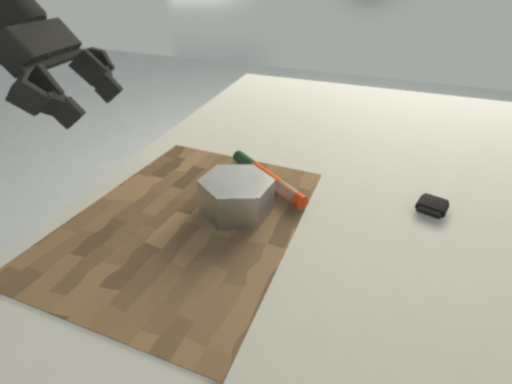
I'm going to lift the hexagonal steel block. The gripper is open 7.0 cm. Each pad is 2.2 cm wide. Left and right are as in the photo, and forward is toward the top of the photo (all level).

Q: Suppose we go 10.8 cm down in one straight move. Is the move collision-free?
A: No.
